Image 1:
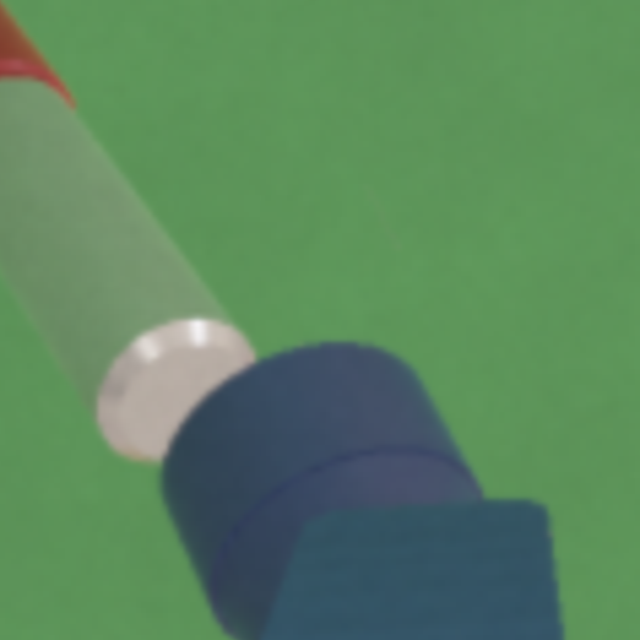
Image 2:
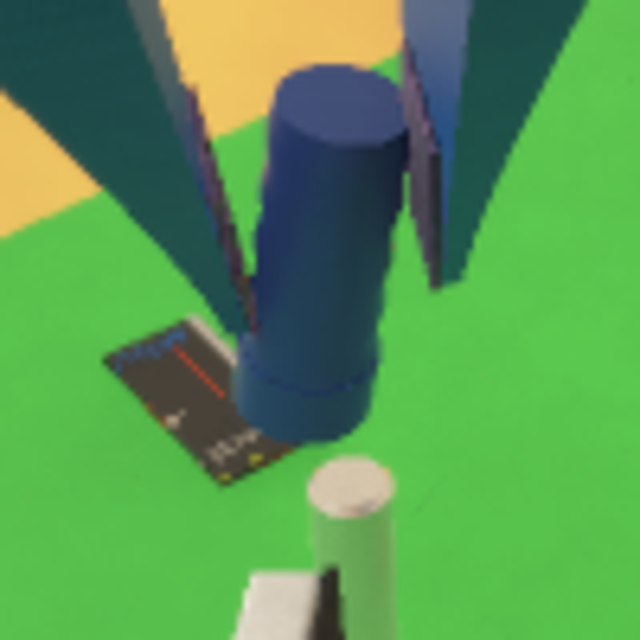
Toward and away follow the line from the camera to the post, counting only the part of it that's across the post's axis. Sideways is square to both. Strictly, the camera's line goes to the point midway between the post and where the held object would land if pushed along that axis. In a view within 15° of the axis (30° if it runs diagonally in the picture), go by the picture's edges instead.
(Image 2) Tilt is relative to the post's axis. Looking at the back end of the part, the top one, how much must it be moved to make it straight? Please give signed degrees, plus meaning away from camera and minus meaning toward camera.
+4°

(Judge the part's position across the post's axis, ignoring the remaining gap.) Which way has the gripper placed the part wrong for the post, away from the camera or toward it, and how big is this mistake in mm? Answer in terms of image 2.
Away from the camera, 1.8 mm.

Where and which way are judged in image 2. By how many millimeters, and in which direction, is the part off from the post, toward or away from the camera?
1.8 mm away from the camera

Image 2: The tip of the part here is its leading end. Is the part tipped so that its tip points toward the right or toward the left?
Its tip points toward the left.

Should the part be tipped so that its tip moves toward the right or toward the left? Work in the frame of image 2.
Its tip should move toward the right.

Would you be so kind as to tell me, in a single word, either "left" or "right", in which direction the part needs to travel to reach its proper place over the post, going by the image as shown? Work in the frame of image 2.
right

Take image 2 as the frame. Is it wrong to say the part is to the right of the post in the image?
Yes
